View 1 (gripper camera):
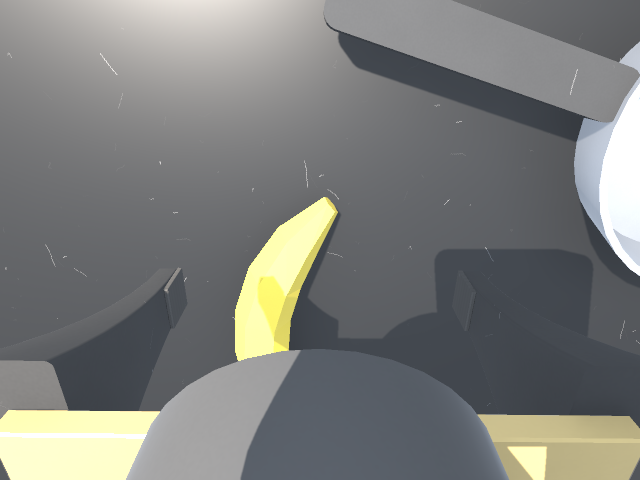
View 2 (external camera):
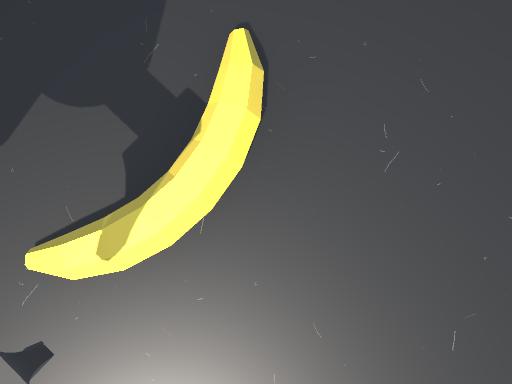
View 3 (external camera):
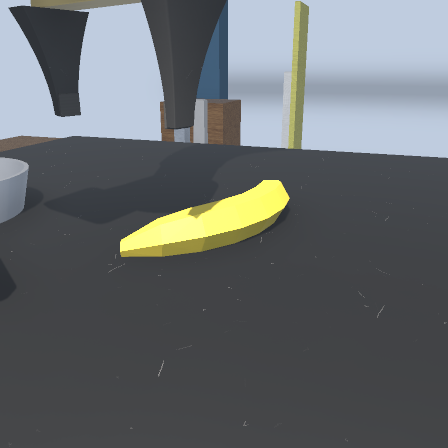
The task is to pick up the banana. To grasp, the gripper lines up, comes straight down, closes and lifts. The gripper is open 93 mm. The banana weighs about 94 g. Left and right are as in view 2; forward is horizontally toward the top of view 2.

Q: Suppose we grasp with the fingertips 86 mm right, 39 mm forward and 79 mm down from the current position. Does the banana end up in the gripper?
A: Yes.
